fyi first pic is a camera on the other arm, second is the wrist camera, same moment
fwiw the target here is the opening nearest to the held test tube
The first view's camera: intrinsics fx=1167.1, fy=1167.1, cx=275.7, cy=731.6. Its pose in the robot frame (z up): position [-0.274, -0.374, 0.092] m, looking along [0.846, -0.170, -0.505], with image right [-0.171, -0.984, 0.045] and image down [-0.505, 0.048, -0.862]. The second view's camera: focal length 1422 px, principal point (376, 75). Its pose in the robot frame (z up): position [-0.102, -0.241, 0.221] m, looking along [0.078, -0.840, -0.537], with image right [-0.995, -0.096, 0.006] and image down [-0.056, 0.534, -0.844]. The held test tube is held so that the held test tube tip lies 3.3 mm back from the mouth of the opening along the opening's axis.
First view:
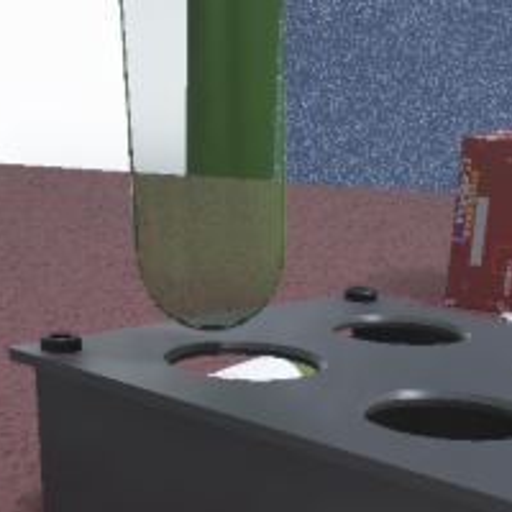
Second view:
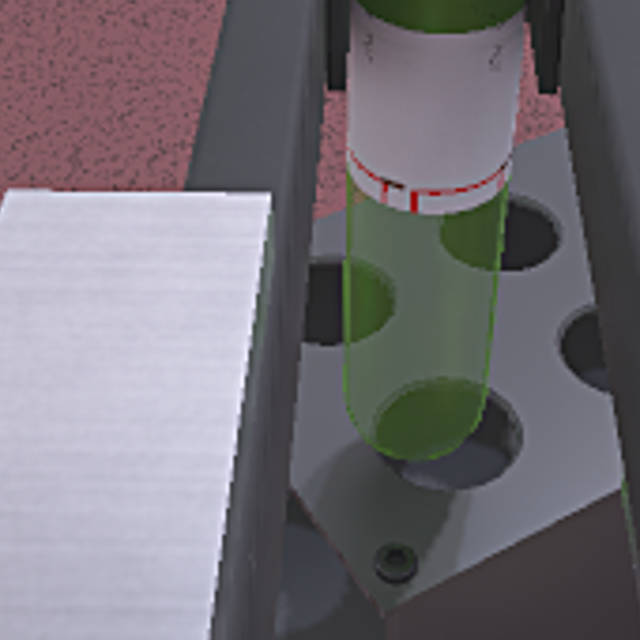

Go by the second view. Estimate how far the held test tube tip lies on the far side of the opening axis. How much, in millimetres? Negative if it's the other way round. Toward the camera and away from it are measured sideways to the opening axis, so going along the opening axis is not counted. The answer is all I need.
-4.0
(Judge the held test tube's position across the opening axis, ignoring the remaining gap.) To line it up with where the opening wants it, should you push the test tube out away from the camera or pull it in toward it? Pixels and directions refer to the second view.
Push out
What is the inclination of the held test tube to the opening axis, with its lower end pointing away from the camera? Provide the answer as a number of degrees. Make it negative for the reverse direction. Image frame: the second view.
3.4
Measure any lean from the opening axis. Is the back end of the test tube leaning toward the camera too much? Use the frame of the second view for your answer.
Yes
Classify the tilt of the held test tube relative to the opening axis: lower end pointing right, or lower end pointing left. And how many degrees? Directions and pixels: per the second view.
1.4° left
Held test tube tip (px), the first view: (213, 328)
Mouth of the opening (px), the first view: (245, 359)
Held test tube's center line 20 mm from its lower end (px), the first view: (208, 182)
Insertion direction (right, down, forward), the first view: [-0.05, 0.86, 0.51]
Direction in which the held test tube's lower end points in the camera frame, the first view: [0.01, 0.84, 0.54]
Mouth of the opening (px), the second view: (447, 431)
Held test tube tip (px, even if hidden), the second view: (412, 433)
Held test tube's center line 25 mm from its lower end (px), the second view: (418, 320)
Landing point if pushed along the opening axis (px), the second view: (411, 448)
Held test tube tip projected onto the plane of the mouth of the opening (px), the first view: (212, 350)
